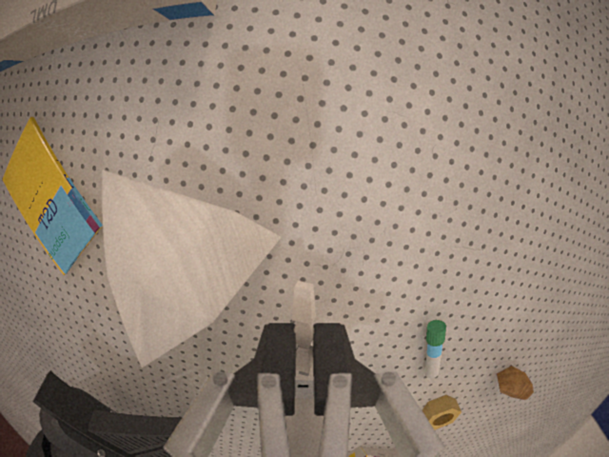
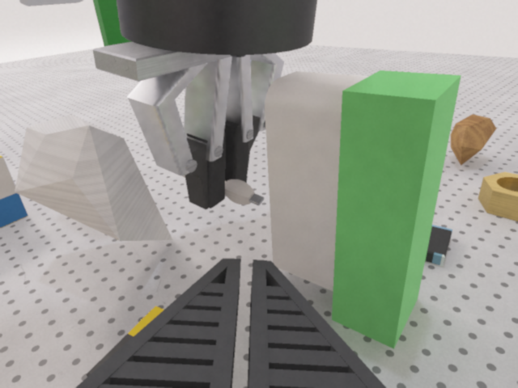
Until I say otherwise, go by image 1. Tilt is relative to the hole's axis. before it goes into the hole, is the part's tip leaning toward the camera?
no

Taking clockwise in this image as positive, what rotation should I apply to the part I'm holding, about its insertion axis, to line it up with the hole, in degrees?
-17°

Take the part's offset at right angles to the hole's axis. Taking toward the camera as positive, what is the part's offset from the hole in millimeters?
2 mm

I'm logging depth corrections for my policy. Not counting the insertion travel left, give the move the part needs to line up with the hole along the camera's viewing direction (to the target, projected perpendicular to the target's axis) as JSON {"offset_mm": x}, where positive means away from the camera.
{"offset_mm": 2}

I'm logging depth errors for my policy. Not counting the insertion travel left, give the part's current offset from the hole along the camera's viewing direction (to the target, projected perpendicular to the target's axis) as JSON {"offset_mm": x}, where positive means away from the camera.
{"offset_mm": -2}

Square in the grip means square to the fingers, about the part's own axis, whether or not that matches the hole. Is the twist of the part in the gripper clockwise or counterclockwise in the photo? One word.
clockwise

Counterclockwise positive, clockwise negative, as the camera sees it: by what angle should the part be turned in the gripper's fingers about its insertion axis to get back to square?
18°

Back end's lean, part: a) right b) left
b

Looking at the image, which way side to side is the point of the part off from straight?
Right
